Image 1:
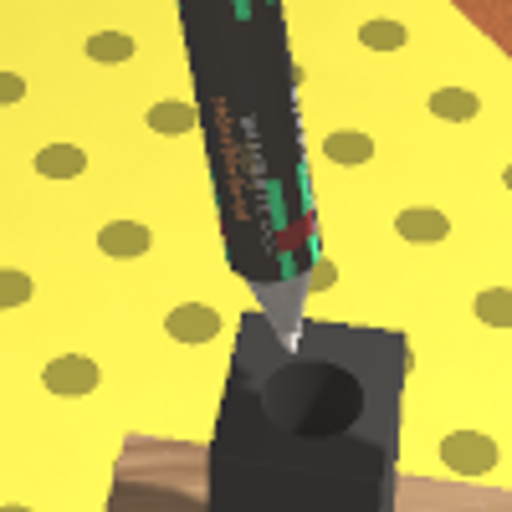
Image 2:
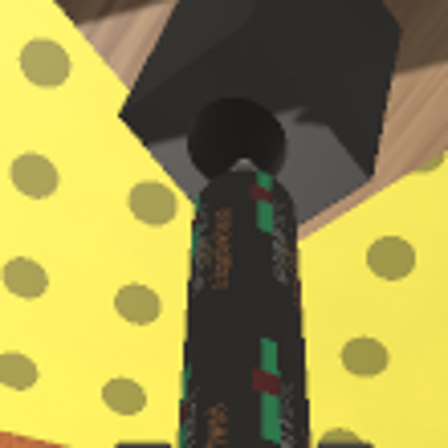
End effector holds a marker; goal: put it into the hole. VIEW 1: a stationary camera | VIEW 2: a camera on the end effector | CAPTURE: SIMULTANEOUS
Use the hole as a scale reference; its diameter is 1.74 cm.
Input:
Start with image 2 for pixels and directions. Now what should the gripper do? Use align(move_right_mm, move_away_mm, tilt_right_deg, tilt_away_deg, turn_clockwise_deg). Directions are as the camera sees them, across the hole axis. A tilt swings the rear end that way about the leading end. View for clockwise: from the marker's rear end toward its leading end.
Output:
align(-2.2, 3.2, -7, 7, 0)
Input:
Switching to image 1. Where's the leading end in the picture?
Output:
x=291, y=348
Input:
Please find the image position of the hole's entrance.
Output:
x=312, y=398
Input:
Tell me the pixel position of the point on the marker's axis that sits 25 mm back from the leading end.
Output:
x=270, y=232
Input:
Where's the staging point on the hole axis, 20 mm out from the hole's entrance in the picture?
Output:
x=316, y=313
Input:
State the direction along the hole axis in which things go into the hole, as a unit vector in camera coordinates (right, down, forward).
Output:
[0.01, 0.79, 0.61]
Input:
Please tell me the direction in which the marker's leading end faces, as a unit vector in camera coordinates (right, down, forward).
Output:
[0.16, 0.82, 0.54]
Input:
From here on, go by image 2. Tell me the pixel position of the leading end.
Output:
x=244, y=162
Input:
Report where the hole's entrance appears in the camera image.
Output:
x=236, y=145
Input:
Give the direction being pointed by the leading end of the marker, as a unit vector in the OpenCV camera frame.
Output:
[0.00, -0.55, 0.84]
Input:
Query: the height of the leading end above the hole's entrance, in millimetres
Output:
11.0
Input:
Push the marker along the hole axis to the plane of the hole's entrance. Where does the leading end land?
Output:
x=254, y=133
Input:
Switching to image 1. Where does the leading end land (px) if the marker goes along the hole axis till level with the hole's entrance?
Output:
x=289, y=394
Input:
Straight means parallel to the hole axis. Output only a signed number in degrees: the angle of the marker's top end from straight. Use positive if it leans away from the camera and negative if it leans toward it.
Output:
4
